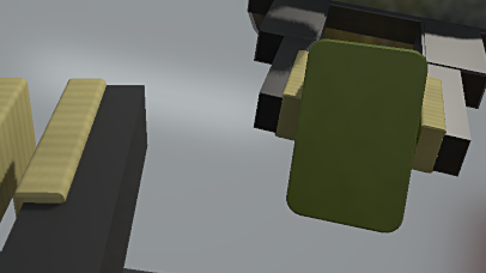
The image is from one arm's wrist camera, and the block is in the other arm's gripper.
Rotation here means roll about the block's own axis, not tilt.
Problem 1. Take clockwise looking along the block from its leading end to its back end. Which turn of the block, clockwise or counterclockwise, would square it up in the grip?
Clockwise
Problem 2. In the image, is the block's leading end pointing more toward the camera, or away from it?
Toward
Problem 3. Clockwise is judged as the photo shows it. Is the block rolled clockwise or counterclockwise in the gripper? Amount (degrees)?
4.1° counterclockwise
